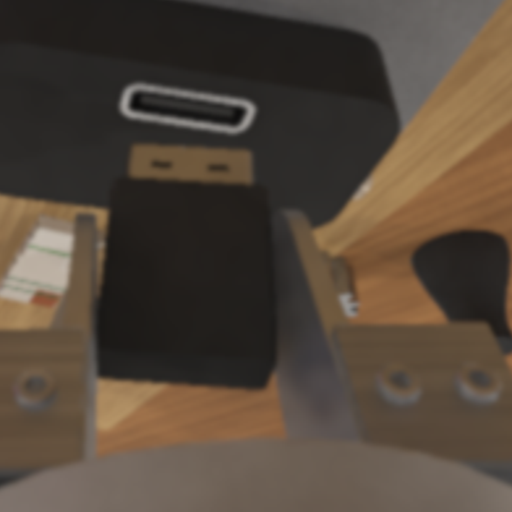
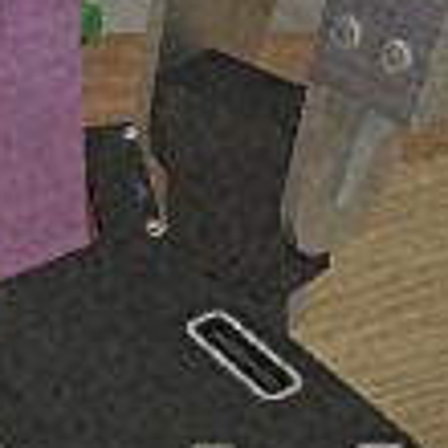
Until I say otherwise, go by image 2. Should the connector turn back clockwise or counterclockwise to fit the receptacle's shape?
clockwise
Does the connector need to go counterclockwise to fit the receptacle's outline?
No
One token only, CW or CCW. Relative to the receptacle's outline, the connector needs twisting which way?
CW
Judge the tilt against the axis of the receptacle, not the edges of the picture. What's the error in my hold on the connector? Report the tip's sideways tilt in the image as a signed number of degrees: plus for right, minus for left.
2.4°
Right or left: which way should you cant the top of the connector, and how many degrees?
Right, 2.4 degrees
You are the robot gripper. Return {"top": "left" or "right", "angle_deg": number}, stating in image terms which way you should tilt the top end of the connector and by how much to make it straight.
{"top": "right", "angle_deg": 2.4}
